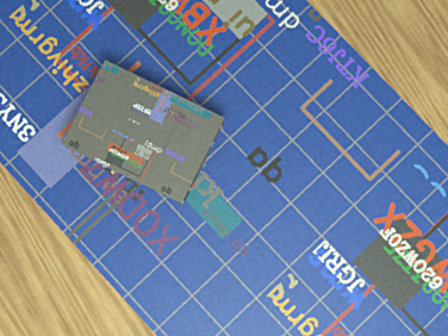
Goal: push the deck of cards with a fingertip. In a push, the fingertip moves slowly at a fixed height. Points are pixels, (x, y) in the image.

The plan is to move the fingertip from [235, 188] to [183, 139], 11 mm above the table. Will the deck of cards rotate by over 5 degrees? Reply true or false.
true
